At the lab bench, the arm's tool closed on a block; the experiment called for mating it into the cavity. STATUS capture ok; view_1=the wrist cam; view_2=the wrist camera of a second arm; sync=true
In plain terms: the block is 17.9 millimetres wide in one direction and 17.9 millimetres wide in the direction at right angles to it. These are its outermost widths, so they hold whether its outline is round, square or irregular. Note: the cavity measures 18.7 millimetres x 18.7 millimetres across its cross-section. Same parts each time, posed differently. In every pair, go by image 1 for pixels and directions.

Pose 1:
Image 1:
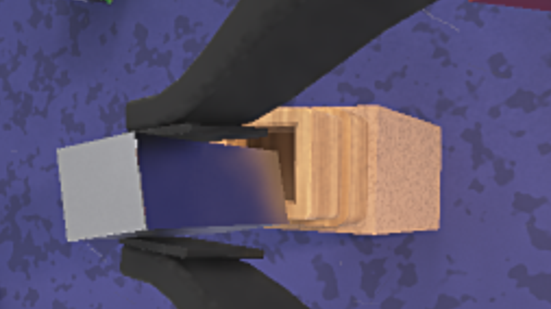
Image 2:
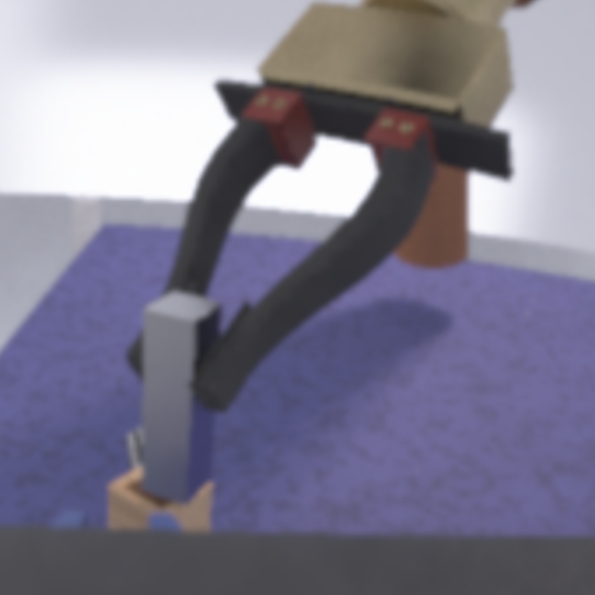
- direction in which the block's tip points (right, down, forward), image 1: [0.57, 0.04, 0.82]

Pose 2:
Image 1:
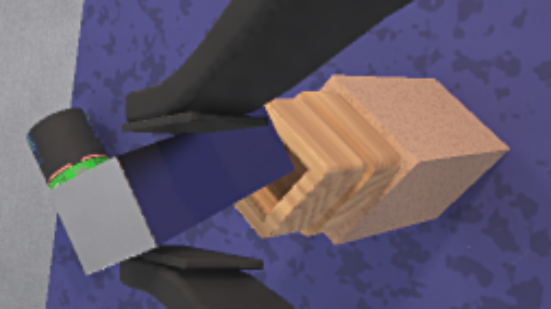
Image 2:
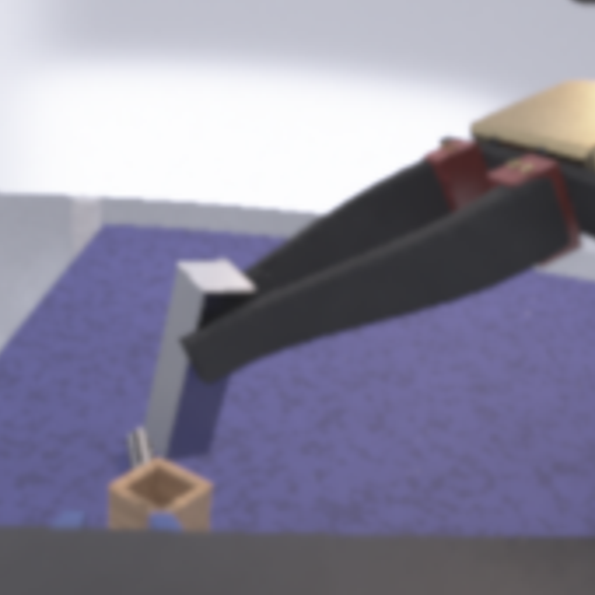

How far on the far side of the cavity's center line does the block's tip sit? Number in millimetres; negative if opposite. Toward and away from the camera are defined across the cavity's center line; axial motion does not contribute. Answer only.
-6.0
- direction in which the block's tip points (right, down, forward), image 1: [0.56, -0.20, 0.80]

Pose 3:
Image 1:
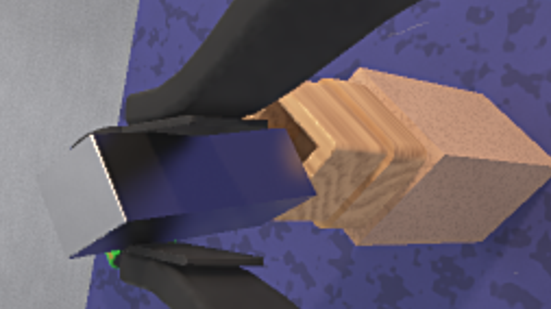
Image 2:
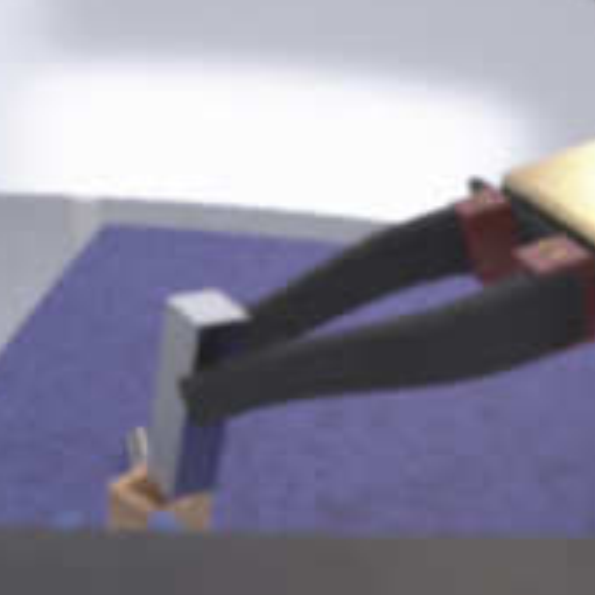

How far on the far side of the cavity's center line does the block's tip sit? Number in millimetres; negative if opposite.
-6.7
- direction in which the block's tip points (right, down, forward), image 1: [0.70, -0.04, 0.71]

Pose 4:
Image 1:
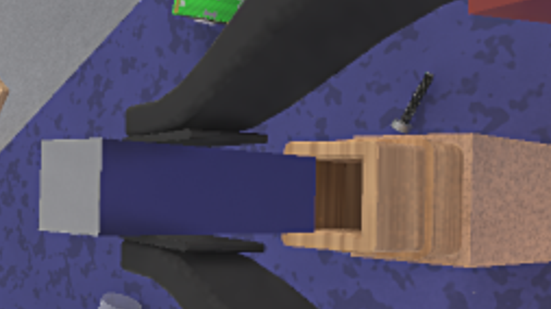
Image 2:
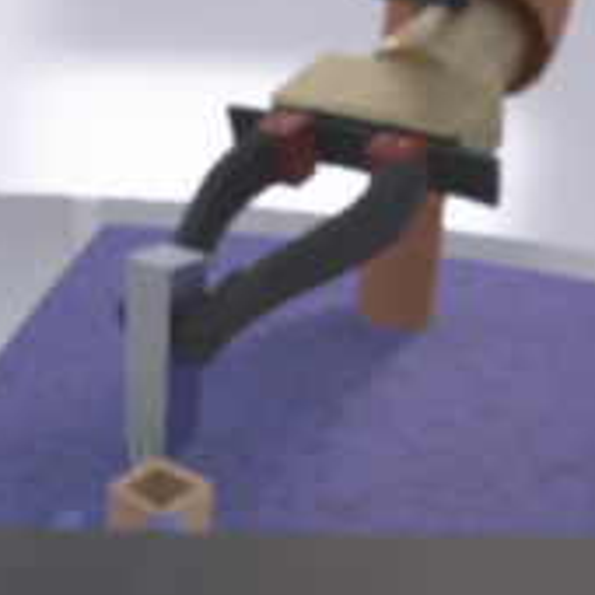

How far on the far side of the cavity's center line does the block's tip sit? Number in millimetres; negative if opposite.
0.0
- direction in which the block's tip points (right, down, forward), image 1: [0.76, 0.05, 0.65]
